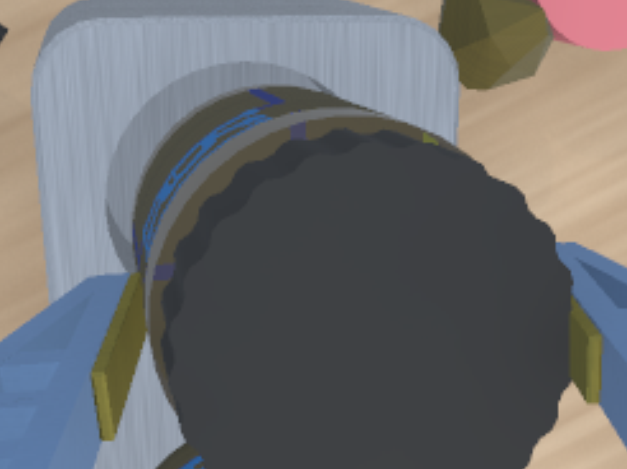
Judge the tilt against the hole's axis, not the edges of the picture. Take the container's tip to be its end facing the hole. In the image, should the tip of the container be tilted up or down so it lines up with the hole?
up
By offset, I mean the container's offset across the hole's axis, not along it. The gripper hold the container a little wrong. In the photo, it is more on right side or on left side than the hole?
Right side
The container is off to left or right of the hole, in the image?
Right
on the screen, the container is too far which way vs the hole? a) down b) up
a
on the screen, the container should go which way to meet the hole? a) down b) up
b
